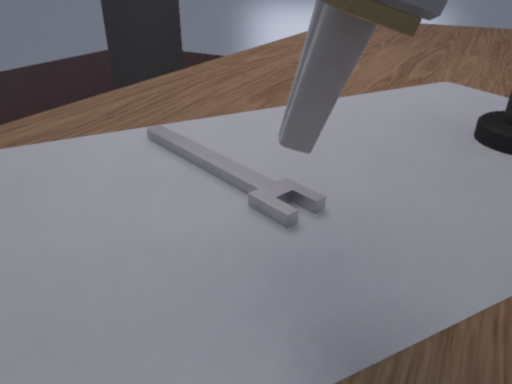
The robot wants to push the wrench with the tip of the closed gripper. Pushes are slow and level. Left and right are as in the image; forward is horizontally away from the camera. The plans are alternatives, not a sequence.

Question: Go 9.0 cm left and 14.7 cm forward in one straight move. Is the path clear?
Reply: Yes.

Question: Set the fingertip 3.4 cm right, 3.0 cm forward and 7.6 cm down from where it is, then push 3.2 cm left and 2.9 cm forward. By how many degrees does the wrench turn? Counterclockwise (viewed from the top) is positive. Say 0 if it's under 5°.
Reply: 0

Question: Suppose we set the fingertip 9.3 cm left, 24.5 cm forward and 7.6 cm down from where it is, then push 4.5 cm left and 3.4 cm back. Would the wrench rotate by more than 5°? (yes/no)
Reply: yes

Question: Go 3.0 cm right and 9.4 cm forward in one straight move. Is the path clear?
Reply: Yes.

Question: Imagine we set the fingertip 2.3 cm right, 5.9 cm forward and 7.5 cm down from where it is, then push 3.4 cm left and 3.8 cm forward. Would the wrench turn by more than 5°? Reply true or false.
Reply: false

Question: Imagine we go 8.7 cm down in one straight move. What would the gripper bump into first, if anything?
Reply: The table

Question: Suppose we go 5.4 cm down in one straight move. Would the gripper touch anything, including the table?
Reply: No.

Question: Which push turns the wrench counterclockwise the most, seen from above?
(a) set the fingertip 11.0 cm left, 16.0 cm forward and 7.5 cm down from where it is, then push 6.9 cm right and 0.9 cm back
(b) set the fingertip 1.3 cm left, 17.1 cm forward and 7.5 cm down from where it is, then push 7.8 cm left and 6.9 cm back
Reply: (b)
